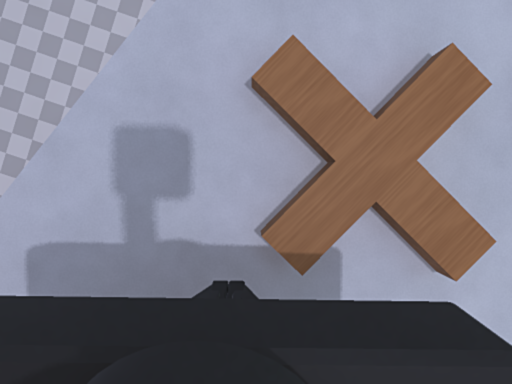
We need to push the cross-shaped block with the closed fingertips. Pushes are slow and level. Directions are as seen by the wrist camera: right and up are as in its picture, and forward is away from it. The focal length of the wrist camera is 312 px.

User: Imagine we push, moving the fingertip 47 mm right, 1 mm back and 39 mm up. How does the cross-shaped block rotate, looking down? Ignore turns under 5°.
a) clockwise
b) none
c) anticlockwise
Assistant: b

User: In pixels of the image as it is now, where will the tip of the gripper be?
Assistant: (323, 213)
